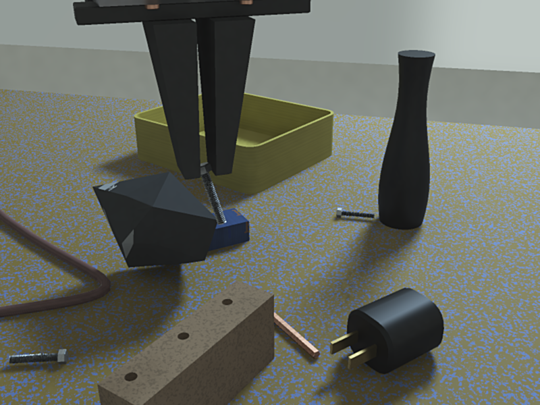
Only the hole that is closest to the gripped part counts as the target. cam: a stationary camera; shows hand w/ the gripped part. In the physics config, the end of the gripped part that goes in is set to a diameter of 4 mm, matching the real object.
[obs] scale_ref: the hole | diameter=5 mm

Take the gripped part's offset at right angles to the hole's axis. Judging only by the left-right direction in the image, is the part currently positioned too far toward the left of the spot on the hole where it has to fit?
Yes

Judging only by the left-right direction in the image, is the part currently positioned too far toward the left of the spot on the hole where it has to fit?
Yes

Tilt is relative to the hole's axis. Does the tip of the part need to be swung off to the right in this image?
No.

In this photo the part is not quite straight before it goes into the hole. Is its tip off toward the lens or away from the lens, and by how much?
Toward the lens, 10°
